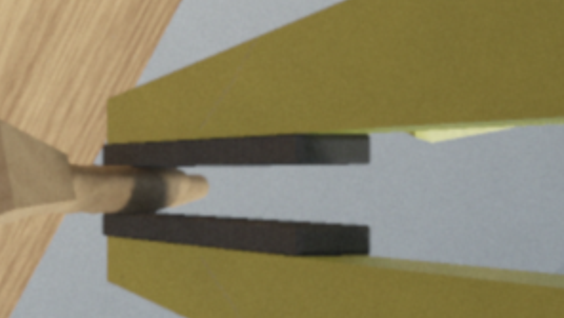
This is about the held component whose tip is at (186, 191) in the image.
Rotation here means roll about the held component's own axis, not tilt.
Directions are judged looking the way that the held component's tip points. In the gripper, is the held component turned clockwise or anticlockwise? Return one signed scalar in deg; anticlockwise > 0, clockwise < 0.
16
